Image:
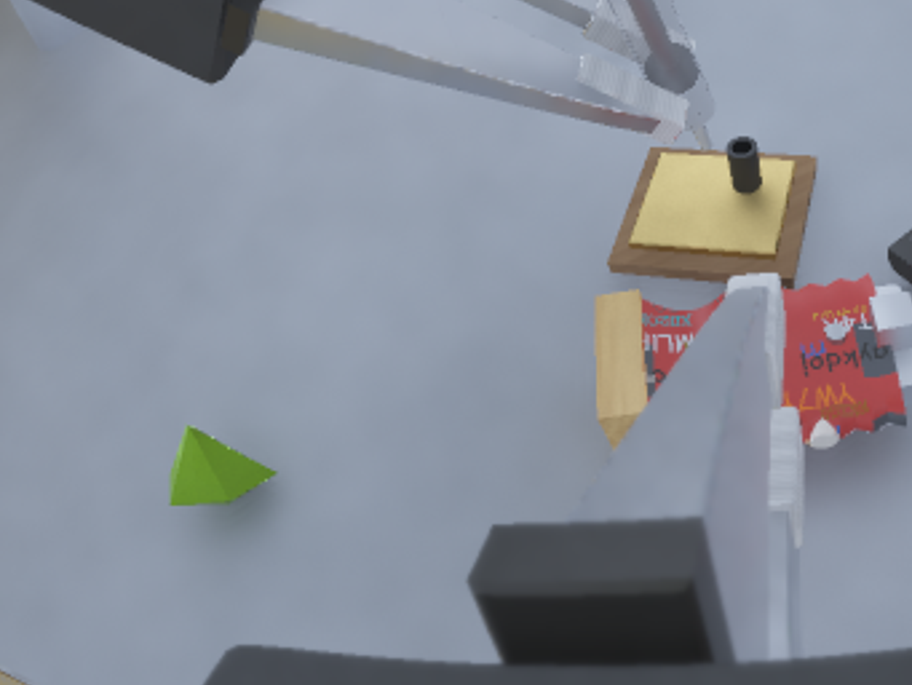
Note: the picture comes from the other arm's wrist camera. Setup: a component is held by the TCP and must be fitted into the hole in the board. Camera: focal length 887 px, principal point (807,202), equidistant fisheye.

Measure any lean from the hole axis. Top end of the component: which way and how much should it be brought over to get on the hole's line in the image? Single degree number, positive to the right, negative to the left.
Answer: 8.7°

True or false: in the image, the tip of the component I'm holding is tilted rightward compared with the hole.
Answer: True

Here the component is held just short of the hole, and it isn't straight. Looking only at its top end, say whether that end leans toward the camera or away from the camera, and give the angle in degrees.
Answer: Toward the camera, 9.1°

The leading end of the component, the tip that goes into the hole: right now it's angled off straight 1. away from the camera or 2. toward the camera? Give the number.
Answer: 1

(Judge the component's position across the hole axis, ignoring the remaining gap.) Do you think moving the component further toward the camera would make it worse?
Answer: No

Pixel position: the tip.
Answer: (706,146)

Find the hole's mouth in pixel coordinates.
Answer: (741,147)

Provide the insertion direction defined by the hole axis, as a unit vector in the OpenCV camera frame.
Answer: [0.06, 0.68, 0.73]

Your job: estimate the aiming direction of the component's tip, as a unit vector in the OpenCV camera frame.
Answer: [0.18, 0.53, 0.83]

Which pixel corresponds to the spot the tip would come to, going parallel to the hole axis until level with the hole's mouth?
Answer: (707,148)
